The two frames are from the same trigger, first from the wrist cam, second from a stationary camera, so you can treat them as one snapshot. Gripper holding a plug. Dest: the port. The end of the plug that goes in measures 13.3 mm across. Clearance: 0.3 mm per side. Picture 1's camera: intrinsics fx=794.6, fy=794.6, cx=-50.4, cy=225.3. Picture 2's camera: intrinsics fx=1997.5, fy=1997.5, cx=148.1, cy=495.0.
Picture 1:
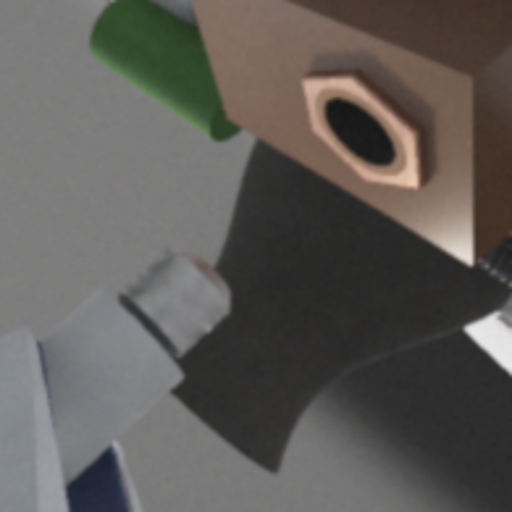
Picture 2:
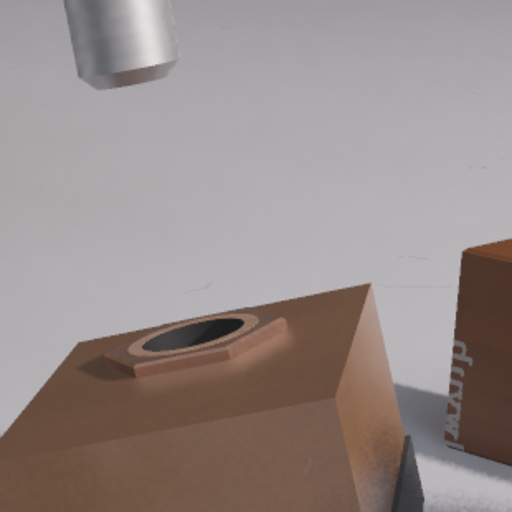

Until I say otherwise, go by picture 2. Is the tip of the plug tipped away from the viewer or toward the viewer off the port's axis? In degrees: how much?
toward, 1.5°
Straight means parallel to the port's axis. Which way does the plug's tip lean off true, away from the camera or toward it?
Toward
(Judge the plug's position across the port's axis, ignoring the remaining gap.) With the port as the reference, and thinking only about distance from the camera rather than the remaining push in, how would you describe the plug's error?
Further from the camera than the target
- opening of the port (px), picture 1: (358, 132)
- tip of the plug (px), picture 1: (206, 271)
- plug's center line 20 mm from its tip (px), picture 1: (111, 359)
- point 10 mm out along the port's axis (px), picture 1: (310, 171)
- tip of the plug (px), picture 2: (132, 83)
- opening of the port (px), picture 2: (193, 334)
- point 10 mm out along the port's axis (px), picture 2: (175, 261)
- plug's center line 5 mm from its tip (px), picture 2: (124, 43)
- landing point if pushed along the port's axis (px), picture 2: (193, 330)
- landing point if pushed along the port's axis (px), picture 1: (371, 137)
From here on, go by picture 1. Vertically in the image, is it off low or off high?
Low
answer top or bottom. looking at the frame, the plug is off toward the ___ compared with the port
bottom
